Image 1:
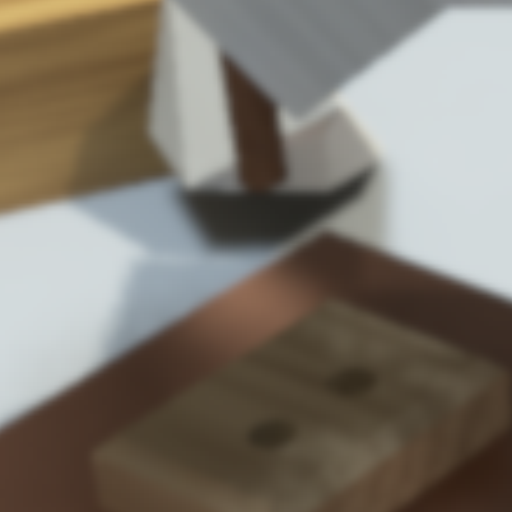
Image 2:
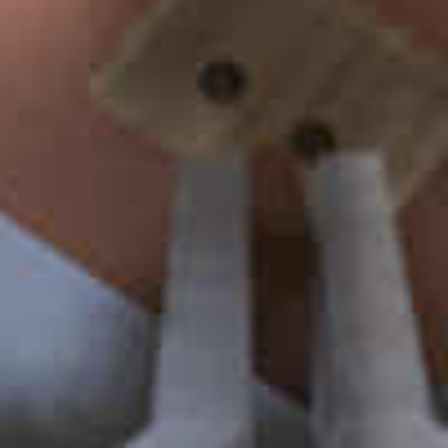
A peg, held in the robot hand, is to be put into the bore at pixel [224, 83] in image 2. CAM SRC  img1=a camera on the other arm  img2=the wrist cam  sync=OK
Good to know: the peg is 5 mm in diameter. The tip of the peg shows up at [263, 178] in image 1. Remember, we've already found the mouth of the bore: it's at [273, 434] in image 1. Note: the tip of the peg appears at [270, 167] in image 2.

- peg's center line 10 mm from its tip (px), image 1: [249, 87]
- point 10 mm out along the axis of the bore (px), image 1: [263, 350]
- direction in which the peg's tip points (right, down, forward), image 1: [0.09, 0.88, 0.47]
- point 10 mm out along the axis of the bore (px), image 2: [224, 106]
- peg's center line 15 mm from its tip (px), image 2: [277, 215]
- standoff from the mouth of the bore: 27 mm
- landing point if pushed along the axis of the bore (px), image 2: [262, 93]
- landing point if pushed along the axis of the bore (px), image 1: [289, 411]

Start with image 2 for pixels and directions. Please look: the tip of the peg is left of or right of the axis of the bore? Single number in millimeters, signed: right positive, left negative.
+4

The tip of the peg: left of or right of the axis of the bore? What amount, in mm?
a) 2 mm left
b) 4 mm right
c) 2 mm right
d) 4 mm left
b

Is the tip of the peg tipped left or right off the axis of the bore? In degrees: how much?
0°

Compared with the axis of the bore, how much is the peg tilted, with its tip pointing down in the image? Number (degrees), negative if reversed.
+2

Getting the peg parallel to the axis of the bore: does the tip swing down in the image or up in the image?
up
